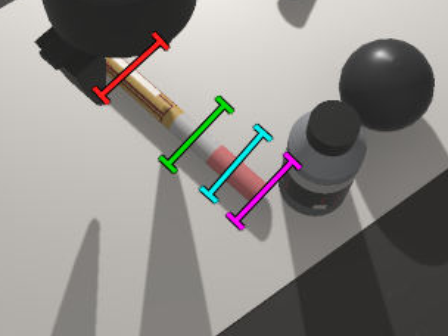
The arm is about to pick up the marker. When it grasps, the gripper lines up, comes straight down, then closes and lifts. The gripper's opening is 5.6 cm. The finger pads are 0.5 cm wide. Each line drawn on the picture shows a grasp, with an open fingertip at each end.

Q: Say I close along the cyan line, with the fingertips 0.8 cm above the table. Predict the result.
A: It's held firmly, and lifts cleanly.
